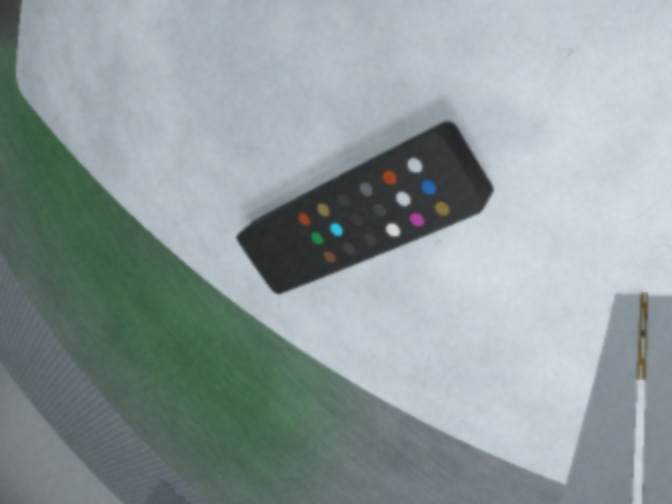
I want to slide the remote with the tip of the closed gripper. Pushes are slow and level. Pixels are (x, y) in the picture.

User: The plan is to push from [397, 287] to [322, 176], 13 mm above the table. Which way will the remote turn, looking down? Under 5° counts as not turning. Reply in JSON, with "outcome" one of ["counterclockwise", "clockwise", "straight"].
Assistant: {"outcome": "counterclockwise"}
